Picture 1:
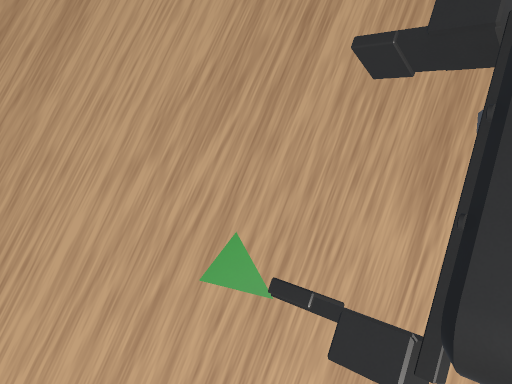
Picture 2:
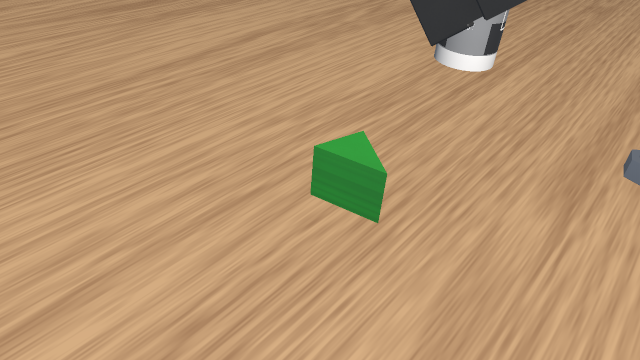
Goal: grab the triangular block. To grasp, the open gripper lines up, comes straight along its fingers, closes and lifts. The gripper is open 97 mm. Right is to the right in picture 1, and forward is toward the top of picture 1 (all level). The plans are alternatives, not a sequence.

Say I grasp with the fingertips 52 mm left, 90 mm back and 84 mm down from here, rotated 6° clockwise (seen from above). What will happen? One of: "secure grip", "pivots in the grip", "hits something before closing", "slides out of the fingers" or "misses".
hits something before closing

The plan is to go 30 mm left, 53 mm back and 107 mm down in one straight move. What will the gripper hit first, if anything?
The table

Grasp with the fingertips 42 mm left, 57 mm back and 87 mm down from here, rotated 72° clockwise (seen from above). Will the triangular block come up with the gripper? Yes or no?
Yes

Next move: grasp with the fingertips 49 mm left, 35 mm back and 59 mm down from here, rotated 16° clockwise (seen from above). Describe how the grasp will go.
A finger catches its edge, and pushes it aside.

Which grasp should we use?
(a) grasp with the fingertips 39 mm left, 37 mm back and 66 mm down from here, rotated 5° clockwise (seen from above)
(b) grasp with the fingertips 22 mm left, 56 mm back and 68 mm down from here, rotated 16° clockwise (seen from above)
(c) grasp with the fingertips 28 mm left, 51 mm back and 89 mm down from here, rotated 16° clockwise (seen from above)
(c)

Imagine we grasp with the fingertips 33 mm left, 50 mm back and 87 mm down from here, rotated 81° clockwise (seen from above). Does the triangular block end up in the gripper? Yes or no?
Yes

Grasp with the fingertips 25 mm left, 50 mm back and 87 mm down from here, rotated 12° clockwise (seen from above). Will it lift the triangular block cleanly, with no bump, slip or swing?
Yes.

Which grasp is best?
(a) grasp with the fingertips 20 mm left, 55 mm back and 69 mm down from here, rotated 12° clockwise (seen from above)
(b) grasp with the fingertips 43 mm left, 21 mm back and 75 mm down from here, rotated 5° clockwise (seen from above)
(b)

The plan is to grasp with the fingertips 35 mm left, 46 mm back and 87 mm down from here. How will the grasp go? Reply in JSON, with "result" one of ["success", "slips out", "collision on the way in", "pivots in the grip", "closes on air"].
{"result": "success"}
